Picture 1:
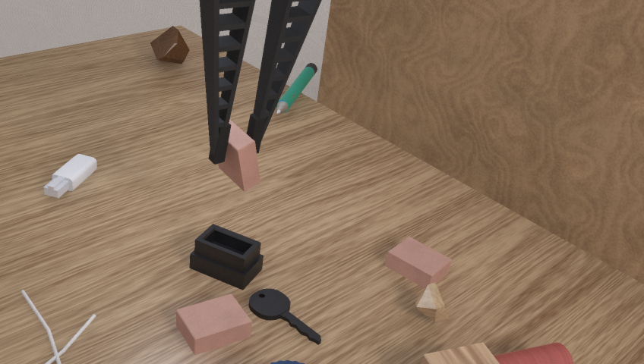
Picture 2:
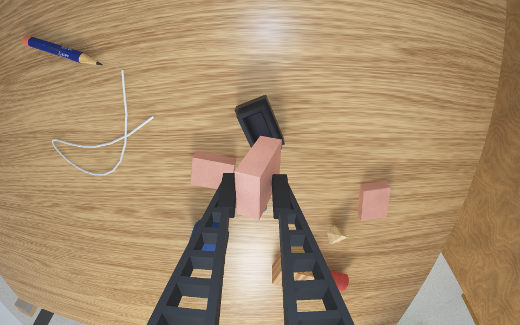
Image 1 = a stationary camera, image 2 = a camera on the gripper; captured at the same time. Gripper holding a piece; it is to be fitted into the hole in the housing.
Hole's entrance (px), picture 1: (228, 241)
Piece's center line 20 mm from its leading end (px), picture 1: (235, 153)
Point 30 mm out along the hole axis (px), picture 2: (258, 150)
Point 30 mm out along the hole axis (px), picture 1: (231, 203)
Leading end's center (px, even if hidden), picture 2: (270, 157)
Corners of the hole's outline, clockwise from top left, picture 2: (243, 119), (260, 112), (275, 146), (258, 152)
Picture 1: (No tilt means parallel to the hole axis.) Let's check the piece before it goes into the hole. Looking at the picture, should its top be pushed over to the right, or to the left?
Right
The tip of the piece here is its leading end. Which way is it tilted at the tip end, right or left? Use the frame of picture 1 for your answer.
right
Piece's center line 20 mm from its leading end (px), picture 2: (259, 177)
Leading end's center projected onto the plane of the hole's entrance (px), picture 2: (270, 129)
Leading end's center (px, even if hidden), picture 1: (239, 175)
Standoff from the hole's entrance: 0.0469 m
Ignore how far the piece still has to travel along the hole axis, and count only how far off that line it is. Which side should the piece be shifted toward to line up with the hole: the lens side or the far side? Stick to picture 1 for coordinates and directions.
the lens side
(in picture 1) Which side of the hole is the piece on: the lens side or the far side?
the far side
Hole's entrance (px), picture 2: (259, 133)
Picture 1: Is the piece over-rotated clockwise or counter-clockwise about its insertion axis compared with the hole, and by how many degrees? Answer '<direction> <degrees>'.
clockwise 24.3
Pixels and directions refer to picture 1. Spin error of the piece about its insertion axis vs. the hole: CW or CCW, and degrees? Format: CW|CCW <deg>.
CW 24.3
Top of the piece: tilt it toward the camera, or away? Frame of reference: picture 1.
Away
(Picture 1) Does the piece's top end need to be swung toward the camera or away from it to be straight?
The top end needs to be swung away from the camera.
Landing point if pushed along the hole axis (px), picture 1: (234, 234)
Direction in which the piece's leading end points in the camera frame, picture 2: [0.33, -0.53, 0.78]
